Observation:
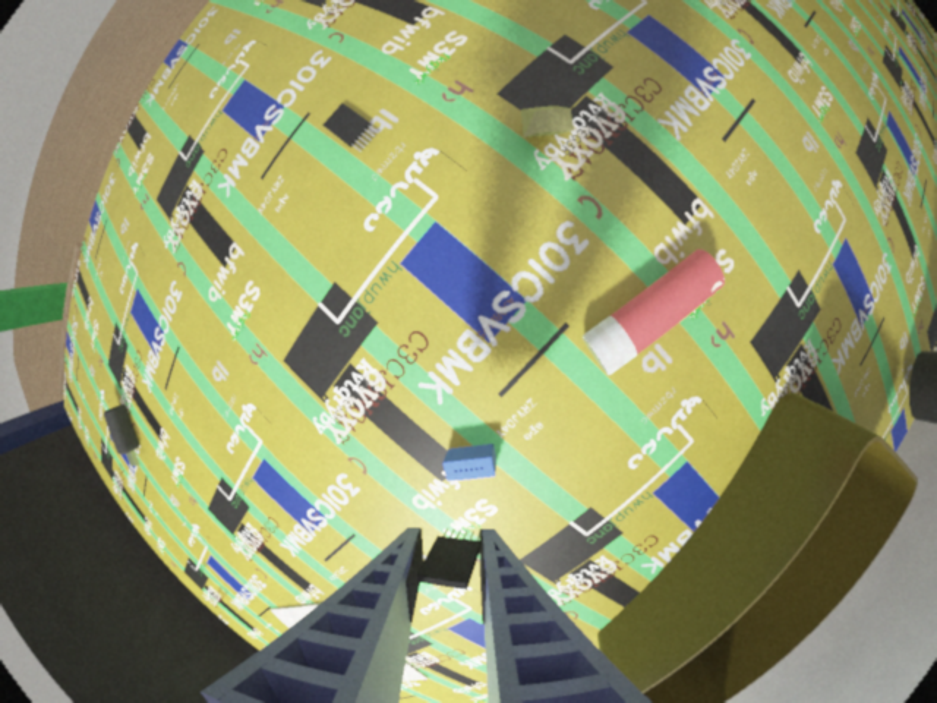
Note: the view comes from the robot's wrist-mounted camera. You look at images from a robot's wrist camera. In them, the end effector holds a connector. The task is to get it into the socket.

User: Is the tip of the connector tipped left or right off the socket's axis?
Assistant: Right
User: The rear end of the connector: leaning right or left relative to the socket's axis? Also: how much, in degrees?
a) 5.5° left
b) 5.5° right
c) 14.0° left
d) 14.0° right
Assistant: a
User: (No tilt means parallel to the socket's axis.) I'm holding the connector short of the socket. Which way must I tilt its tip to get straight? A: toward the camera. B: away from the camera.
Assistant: A
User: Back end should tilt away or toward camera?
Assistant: away
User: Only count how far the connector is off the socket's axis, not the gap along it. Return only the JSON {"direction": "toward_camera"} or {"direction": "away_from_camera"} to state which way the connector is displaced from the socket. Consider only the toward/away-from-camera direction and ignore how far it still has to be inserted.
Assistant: {"direction": "away_from_camera"}
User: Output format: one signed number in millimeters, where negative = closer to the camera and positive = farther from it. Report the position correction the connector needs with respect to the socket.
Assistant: -4.4
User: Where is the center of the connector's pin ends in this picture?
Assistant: (463, 530)
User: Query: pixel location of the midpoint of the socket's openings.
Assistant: (468, 469)
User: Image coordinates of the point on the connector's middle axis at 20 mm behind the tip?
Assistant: (450, 561)
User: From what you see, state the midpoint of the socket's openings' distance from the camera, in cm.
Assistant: 17.0 cm
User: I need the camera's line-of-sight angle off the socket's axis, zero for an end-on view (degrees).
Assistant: 31.1°
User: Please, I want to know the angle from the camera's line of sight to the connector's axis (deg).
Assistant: 36.7°
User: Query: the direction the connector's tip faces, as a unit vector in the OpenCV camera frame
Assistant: [0.21, -0.08, 0.98]
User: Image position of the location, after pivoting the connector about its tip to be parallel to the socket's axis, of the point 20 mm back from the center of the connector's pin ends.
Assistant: (455, 566)
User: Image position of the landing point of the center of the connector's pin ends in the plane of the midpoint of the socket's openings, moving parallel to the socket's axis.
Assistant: (475, 479)
